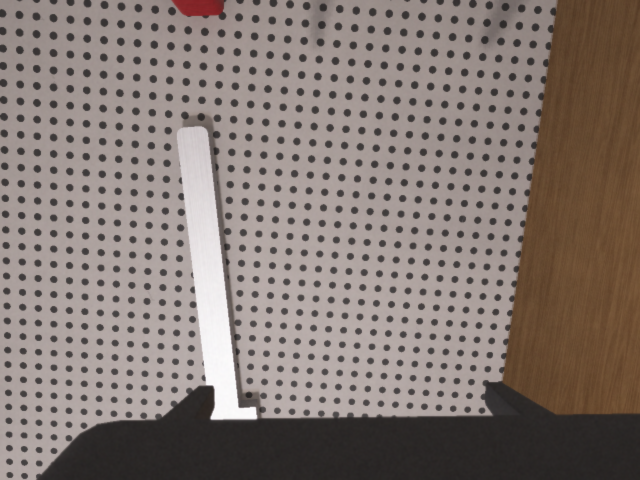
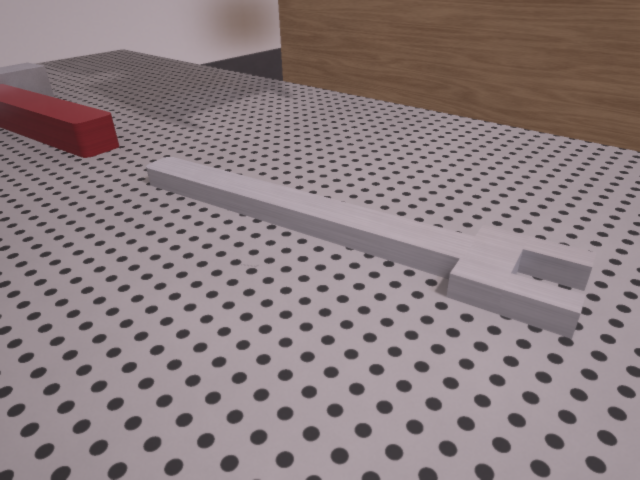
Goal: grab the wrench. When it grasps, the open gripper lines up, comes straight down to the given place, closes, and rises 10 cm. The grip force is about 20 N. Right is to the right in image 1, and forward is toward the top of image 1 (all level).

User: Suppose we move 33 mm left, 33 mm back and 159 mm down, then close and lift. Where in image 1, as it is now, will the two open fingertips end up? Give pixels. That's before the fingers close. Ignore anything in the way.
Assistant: (219, 322) and (332, 321)

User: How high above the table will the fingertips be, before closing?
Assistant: 8 mm

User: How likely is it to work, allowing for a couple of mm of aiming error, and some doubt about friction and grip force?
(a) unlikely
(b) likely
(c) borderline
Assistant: a
